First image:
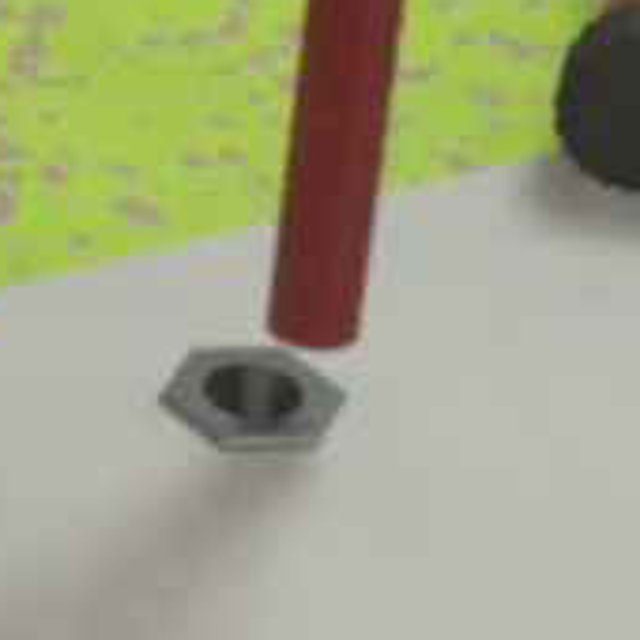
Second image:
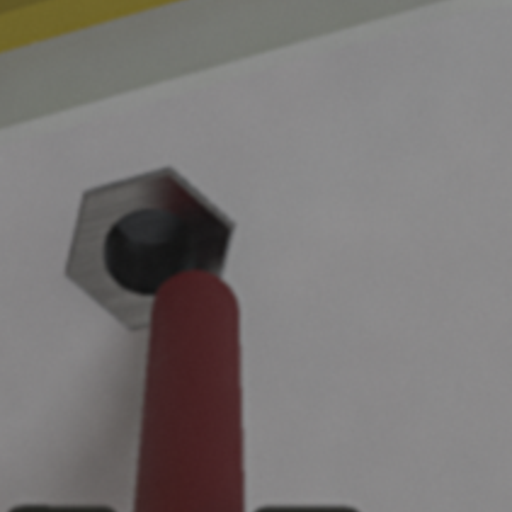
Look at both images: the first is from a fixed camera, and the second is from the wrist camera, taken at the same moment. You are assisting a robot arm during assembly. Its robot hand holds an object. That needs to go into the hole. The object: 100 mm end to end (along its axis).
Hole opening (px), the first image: (253, 391)
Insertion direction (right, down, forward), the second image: [-0.02, -0.27, 0.96]
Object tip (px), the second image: (195, 313)
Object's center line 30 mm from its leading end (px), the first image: (350, 38)
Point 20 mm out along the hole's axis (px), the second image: (145, 330)
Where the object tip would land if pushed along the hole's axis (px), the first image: (300, 413)
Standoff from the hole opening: 10 mm
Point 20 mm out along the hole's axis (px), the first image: (276, 215)
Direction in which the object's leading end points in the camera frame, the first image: [-0.10, 0.83, 0.55]

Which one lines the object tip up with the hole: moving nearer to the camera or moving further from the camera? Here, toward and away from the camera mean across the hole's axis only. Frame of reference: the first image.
Further
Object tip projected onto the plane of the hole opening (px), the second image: (195, 276)
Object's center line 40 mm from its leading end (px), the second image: (190, 465)

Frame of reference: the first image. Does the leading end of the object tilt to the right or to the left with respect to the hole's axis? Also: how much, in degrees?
0°

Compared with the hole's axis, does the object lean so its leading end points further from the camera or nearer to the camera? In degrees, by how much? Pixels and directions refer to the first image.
Nearer, 5°

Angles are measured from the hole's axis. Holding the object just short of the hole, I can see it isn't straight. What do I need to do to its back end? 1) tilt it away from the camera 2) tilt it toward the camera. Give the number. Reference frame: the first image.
2
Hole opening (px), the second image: (149, 252)
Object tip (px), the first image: (312, 329)

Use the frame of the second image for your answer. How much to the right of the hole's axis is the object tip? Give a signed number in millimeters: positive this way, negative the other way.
5

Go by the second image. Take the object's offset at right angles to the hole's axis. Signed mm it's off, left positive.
-5 mm

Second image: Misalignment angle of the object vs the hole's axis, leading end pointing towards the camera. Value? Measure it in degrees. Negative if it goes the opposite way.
-5

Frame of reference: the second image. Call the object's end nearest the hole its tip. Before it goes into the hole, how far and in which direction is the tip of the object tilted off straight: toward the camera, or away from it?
5° away from the camera
